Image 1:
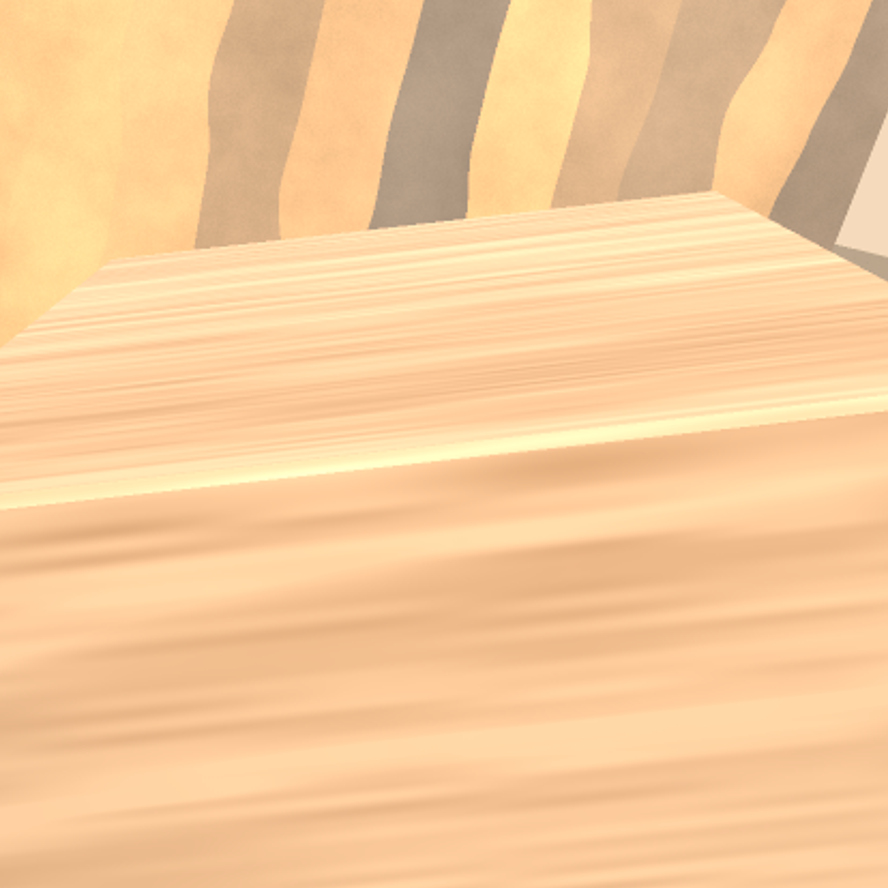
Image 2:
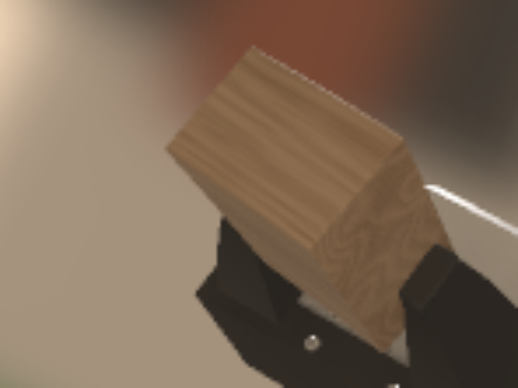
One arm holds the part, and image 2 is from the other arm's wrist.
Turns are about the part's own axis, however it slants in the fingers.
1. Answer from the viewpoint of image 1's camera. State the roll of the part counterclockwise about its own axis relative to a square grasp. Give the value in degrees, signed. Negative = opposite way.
7

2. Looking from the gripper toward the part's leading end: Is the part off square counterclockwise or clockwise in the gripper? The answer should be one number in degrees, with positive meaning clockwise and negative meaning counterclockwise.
-7

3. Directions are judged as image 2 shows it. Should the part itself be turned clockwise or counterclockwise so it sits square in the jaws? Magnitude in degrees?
7 degrees counterclockwise
